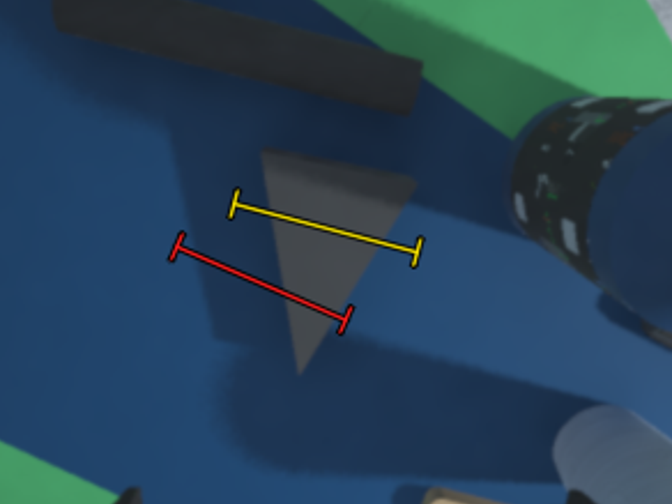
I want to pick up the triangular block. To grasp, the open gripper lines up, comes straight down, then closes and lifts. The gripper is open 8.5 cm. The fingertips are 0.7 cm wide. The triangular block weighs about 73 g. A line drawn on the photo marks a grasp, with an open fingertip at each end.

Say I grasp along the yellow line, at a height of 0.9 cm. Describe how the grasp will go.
It's held firmly, and lifts cleanly.
